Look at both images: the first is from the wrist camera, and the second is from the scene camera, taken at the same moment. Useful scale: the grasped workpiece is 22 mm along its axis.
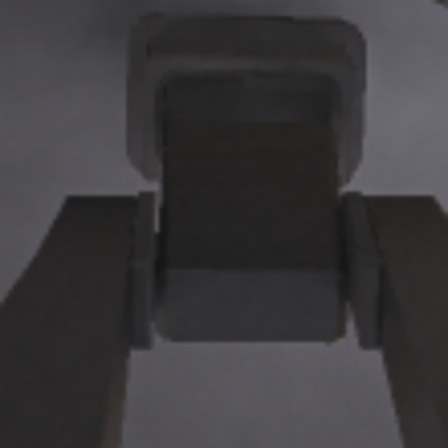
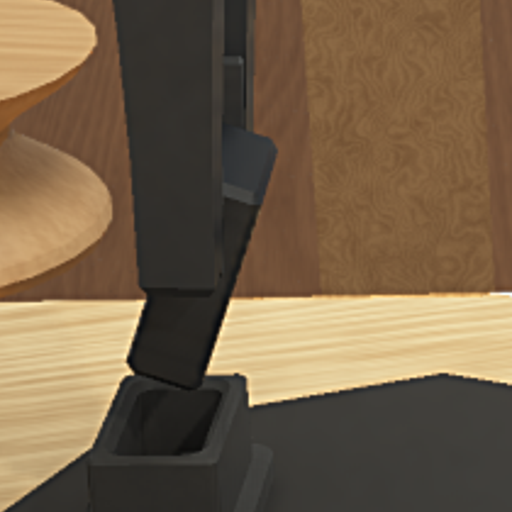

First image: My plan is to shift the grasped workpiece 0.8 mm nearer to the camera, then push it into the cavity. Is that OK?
Not yet. Swing the grasped workpiece's rear end 4° to the right and 21° nearer to the camera, pivoting on its leading end. Then make that move, and guide it straight in.
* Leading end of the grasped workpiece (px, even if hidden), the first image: (249, 149)
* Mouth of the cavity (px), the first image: (248, 121)
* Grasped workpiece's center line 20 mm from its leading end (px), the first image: (251, 299)
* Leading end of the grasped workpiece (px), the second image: (170, 351)
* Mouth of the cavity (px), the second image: (168, 415)
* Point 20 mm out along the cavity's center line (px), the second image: (151, 225)
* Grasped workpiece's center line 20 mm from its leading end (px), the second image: (229, 171)
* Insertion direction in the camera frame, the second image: [0.05, 0.94, 0.35]
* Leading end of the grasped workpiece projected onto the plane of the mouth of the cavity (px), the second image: (176, 415)
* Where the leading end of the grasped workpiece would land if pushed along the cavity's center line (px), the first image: (247, 130)
